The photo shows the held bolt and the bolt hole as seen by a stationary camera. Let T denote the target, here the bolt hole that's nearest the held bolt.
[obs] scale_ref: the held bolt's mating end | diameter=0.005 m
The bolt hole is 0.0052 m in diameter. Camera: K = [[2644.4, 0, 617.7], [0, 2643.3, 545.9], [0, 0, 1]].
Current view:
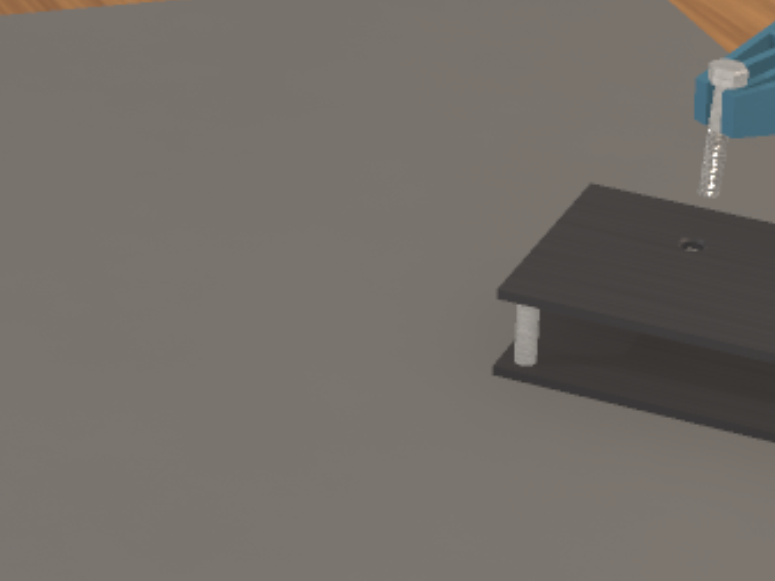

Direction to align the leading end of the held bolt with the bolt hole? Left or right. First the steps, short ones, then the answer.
Tip at (708, 193), bolt hole at (692, 244)
Gap along the axis ≈ 11.8 mm
Pushed straight in, it lands at (703, 240)
Its miss has a component of 11.0 px right
Scale that way ≈ 4.43 px/mm
Offset = 11.0 / 4.43 = 2.5 mm
Answer: Left
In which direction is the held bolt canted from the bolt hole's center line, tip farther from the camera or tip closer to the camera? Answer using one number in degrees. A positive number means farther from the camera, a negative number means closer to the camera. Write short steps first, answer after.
If it were straight, the held bolt would be seen about 65° from end-on
It's seen about 66° from end-on
Its top leans 66 - 65 = 1° farther from the camera, so its tip points closer to the camera
Answer: -1
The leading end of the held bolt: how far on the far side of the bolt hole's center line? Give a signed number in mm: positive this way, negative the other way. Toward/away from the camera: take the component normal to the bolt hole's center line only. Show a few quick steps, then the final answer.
Tip at (708, 193), bolt hole at (692, 244)
Gap along the axis ≈ 11.8 mm
Pushed straight in, it lands at (703, 240)
Its miss has a component of 4.5 px farther from the camera
Scale that way ≈ 1.97 px/mm
Offset = 4.5 / 1.97 = 2.3 mm
Answer: 2.3
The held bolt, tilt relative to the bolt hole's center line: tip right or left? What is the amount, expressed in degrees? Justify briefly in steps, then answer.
Tip at (708, 193)
30 mm back along its center line: (729, 67)
If it were straight, that would be at (721, 67)
The difference has a component of 7.7 px right
At about 4.6 px/mm, that's 7.7 / 4.6 = 1.7 mm
Its top leans asin(1.7 / 30) = 3° that way, so its tip points left
Answer: Left, 3°
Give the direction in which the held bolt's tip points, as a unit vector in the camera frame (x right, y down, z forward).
[-0.13, 0.84, 0.53]
